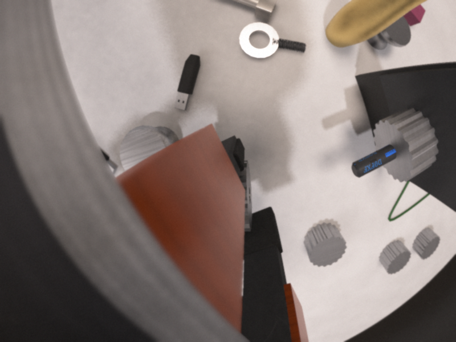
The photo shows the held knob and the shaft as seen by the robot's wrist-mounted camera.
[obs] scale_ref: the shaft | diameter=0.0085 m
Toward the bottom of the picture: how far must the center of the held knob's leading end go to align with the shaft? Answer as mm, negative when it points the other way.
9.5
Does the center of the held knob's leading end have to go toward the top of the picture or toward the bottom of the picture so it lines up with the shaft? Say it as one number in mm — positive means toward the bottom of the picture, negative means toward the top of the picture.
9.5
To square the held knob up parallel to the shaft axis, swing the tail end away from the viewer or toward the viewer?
away
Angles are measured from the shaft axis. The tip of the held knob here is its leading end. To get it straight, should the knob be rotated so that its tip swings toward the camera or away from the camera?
Toward the camera
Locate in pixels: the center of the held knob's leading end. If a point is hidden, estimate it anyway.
(249, 195)
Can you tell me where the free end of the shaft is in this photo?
(354, 170)
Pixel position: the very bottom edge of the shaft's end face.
(356, 176)
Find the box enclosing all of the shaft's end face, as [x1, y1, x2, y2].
[351, 165, 357, 176]
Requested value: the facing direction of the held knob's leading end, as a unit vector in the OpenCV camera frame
[0.99, -0.06, -0.15]
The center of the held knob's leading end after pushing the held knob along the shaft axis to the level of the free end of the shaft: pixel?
(347, 153)
